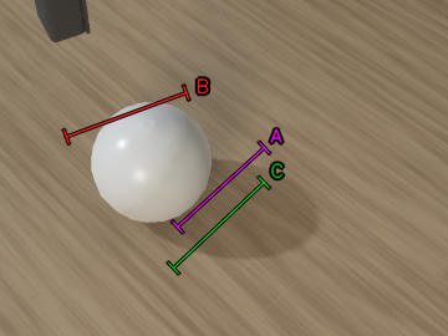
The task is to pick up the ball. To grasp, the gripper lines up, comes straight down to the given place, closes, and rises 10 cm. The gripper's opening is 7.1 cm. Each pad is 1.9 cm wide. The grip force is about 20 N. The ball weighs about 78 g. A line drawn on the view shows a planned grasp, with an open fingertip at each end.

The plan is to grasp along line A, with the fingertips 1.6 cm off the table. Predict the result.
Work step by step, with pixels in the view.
Open fingertips: (177, 226) and (264, 147)
Way in: a finger hits the ball at (162, 179).
Answer: A finger hits the ball on the way in.
